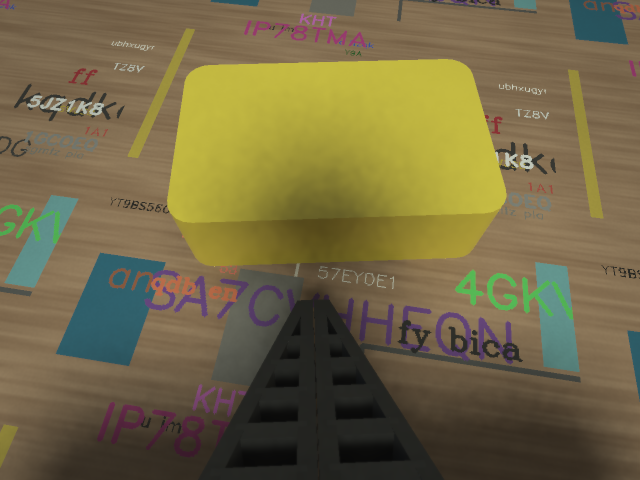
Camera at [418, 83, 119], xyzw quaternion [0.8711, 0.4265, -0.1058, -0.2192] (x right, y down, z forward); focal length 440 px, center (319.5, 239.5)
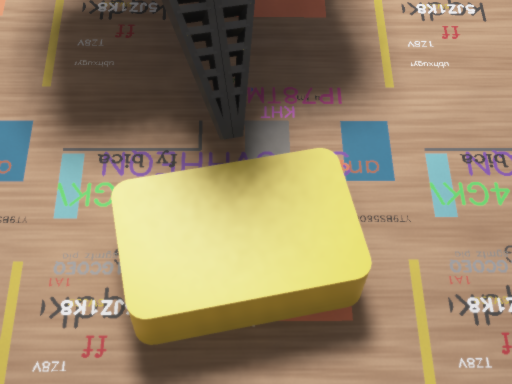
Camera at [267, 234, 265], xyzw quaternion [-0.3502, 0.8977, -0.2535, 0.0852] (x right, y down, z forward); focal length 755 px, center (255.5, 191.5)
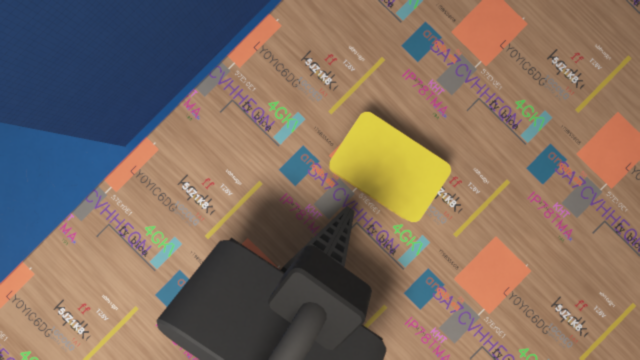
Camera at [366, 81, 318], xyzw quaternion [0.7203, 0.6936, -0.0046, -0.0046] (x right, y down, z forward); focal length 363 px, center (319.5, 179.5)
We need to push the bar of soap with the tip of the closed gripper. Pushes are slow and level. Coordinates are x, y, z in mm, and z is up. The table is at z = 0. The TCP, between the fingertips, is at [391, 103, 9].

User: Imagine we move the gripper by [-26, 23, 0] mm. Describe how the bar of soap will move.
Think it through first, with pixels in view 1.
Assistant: The push goes from [314, 326] to [324, 211].
In view 1, it goes mostly up.
The center of mass is at [332, 160]. Projected to the push's height, it's at [331, 167].
The push's line passes through the center of mass.
Pushing up, through the center of mass, slides it with almost no turn.
Answer: It slides along with almost no turn.

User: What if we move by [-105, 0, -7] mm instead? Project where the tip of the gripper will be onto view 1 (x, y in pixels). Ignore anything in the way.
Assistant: [135, 106]

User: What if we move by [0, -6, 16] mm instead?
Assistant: [292, 319]

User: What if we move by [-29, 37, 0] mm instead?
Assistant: [352, 179]
